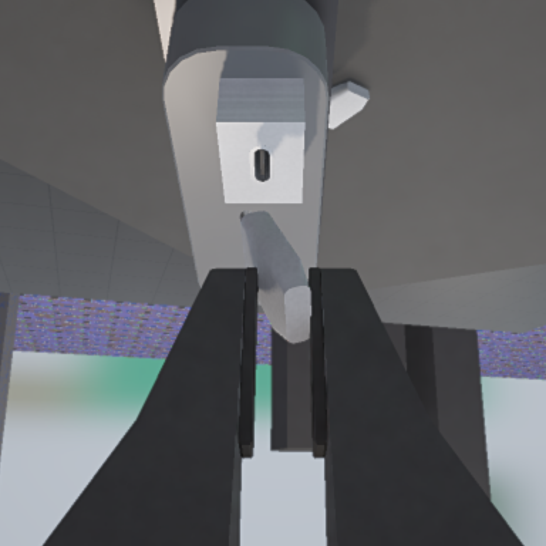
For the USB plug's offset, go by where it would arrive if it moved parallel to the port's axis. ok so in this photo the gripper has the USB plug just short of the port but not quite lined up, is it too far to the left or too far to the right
too far to the left
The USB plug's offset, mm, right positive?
-2 mm
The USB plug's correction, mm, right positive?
2 mm
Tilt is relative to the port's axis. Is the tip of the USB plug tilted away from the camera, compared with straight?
Yes
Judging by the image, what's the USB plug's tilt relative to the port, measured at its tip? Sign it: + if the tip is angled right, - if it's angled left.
-17°
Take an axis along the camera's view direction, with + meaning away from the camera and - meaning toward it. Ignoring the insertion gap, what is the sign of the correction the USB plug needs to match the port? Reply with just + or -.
-
